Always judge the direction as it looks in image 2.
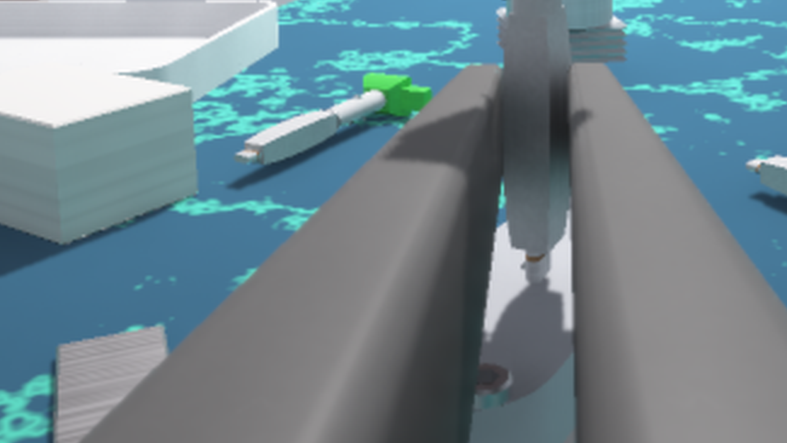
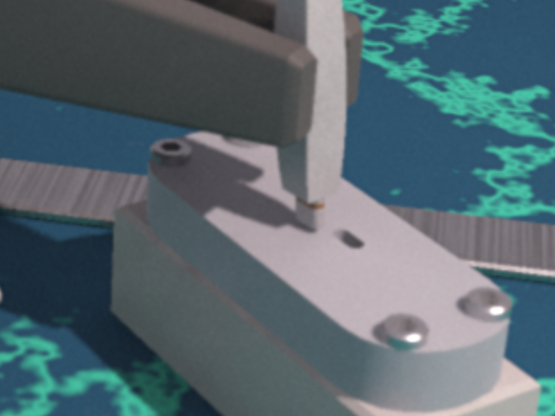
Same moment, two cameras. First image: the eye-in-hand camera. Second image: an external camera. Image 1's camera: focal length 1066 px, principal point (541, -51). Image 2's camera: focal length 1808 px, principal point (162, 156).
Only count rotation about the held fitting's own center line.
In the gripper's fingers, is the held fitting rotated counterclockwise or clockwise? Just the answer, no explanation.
Clockwise
